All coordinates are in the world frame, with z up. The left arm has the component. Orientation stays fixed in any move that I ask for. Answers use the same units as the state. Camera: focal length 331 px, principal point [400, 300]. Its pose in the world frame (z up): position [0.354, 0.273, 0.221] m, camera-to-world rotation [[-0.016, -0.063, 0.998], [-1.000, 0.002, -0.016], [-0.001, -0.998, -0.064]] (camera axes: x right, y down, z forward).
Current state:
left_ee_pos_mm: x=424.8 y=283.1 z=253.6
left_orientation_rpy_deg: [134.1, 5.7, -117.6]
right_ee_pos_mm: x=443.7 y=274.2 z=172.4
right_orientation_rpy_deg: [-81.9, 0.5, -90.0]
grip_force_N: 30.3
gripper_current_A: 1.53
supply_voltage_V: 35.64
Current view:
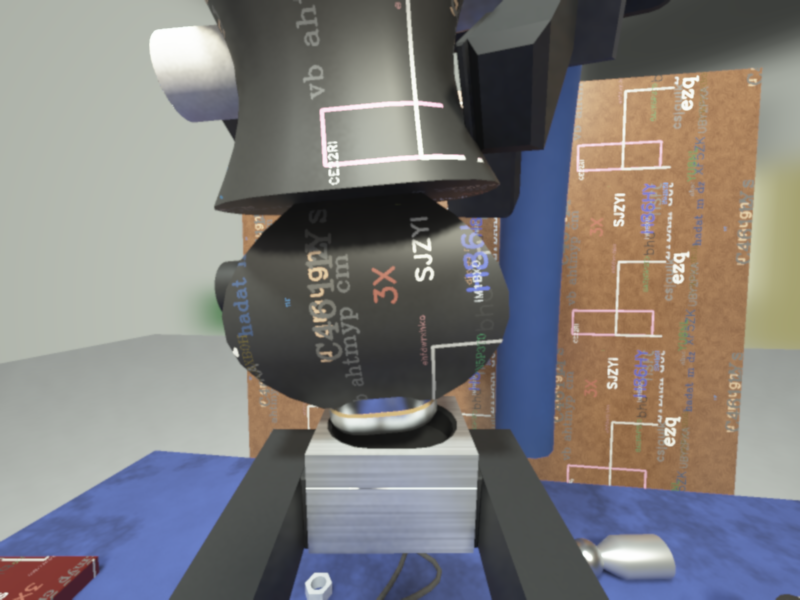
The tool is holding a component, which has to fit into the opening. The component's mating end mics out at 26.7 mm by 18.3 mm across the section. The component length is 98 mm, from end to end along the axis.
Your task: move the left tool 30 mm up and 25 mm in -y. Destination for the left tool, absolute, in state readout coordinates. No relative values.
x=424.8 y=258.1 z=283.6
